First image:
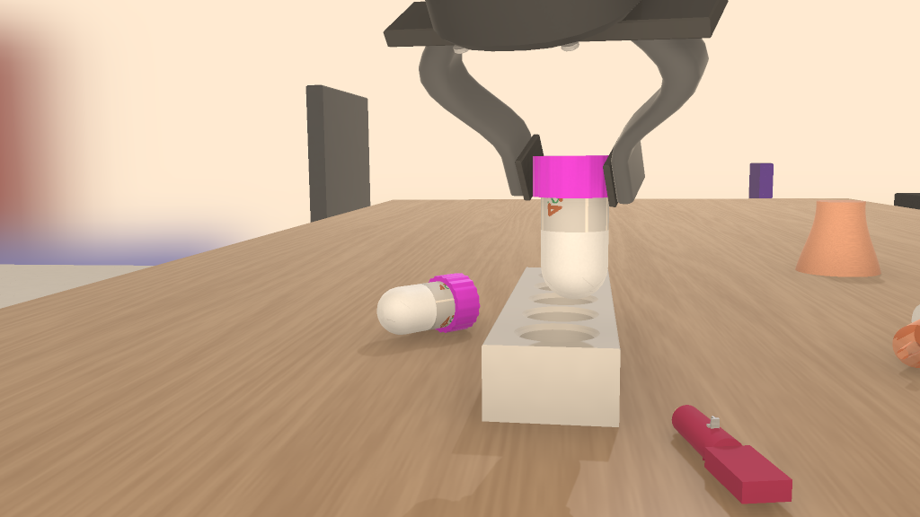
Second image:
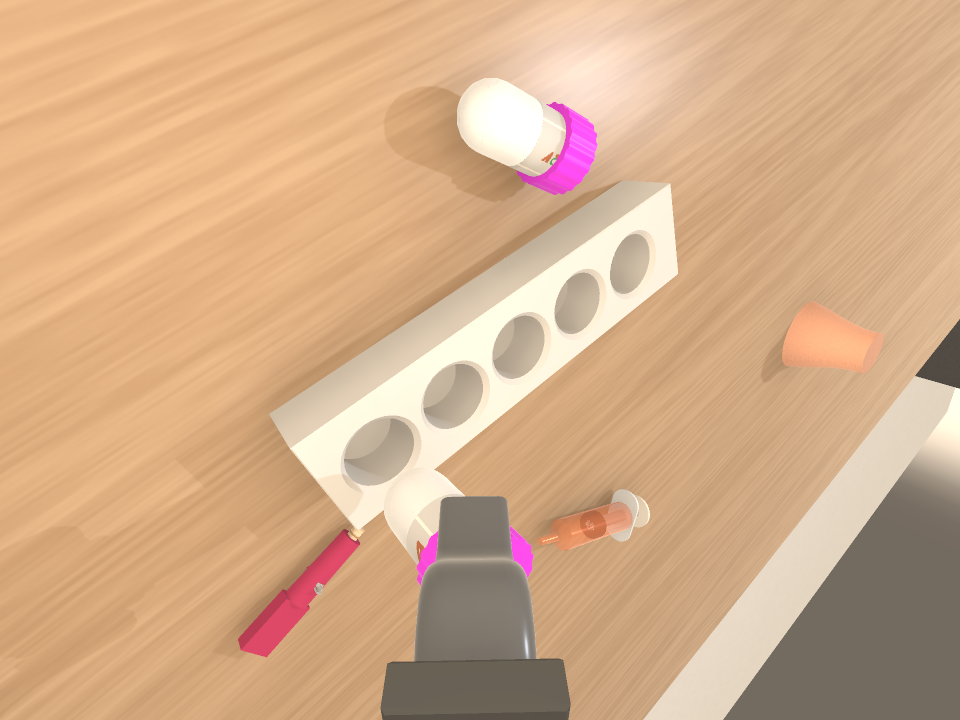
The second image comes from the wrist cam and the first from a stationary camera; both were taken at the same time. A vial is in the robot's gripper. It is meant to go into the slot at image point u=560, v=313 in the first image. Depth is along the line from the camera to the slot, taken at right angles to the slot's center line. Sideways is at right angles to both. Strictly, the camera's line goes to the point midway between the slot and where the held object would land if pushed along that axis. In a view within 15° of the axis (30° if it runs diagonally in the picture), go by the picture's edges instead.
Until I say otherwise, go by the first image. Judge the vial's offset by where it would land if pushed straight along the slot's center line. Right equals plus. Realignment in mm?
-5 mm

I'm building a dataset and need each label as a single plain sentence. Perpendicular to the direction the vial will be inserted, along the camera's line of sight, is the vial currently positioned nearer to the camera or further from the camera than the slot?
It is positioned nearer to the camera.

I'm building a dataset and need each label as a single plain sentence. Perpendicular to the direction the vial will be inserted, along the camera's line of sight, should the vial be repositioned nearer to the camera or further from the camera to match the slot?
It should be repositioned further from the camera.
